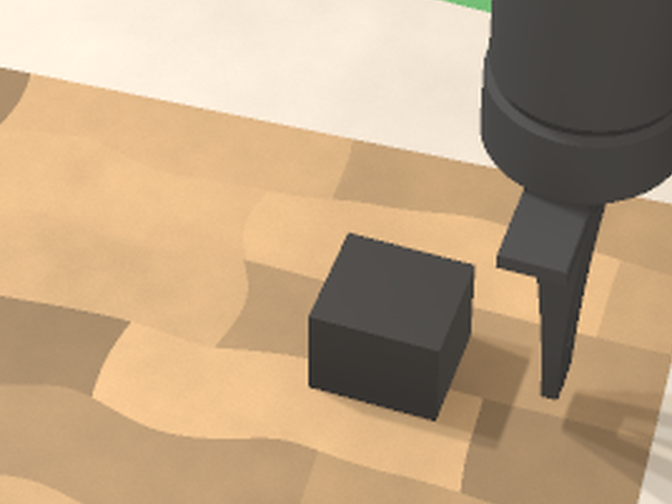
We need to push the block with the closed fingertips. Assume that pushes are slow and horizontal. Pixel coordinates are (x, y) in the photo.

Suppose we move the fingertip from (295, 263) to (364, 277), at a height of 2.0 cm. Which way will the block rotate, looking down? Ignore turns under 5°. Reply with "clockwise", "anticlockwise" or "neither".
clockwise
